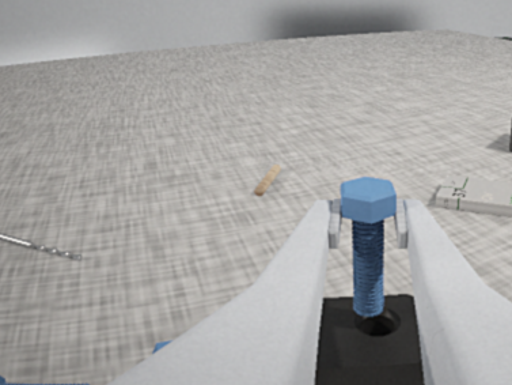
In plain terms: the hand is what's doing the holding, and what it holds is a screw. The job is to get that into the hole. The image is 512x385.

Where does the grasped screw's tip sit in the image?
x=368, y=308

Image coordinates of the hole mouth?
x=377, y=321

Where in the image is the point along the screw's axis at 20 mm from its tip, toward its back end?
x=368, y=244

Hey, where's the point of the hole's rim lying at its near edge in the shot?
x=377, y=332

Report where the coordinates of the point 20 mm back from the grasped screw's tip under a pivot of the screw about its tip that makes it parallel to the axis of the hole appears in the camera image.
x=368, y=246

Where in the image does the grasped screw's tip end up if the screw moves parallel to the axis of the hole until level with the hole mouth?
x=368, y=321

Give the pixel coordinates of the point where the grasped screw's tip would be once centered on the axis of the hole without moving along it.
x=377, y=308

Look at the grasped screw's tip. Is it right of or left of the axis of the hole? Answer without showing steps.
left

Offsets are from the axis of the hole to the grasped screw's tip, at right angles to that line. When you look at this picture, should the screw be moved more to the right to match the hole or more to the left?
right

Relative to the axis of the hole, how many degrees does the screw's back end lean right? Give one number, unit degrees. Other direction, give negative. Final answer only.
0

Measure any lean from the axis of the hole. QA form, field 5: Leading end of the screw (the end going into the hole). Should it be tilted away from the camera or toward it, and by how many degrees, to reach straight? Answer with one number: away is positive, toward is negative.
2°

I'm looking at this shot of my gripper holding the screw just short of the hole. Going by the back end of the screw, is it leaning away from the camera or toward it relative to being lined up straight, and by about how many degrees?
Away from the camera, 2°

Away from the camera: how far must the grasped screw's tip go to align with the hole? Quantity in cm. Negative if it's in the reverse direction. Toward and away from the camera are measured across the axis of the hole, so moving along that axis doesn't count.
-0.02
